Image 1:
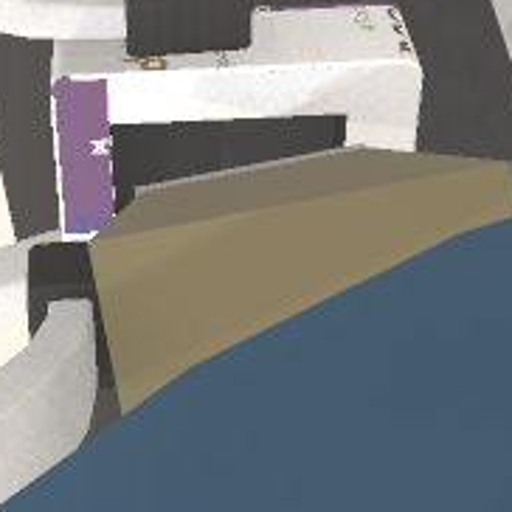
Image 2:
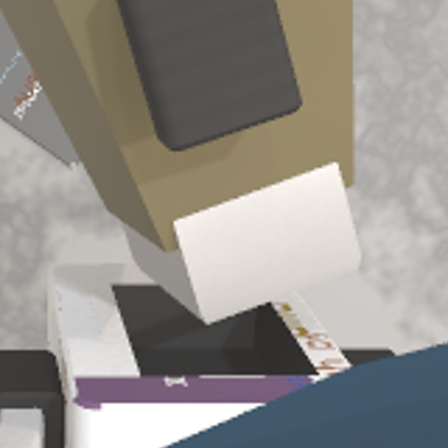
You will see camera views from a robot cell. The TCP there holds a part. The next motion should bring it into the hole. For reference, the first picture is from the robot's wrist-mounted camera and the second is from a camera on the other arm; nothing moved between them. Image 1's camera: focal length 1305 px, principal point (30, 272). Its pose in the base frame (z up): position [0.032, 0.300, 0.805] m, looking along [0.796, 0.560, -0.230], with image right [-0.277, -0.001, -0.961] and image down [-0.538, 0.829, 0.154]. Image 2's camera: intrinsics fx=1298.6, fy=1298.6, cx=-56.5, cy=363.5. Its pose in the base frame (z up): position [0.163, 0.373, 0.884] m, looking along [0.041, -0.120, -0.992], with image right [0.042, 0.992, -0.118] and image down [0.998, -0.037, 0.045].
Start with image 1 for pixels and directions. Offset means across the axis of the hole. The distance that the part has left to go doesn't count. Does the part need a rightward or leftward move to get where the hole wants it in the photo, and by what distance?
Leftward, 2.8 mm
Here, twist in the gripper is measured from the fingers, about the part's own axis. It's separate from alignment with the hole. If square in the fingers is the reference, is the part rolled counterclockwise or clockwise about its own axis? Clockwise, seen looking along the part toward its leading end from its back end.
Counterclockwise
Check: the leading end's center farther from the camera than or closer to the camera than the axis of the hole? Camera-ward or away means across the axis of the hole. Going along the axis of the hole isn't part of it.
Farther
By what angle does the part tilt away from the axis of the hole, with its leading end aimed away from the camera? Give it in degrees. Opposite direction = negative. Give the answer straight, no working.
18
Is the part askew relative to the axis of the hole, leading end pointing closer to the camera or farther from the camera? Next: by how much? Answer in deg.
Farther, 18°
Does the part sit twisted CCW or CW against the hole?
It sits twisted 7° CCW.
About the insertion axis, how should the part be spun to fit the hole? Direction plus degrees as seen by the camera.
CW 7°
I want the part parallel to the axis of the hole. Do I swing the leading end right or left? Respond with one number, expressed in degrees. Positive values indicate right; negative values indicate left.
6
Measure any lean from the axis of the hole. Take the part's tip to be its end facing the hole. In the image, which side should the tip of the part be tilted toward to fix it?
Right
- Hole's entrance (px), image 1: (227, 177)
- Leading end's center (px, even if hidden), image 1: (255, 226)
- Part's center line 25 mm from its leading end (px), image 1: (290, 292)
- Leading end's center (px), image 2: (239, 270)
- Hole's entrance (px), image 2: (205, 325)
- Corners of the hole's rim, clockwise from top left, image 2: (110, 284), (258, 283), (320, 375), (140, 376)
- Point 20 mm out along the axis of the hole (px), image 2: (216, 142)
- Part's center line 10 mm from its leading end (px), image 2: (215, 184)
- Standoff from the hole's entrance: 5.2 mm
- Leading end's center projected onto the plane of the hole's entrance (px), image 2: (236, 315)
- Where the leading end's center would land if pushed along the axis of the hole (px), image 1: (252, 202)
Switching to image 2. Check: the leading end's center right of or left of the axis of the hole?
Right
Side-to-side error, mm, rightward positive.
3.3 mm
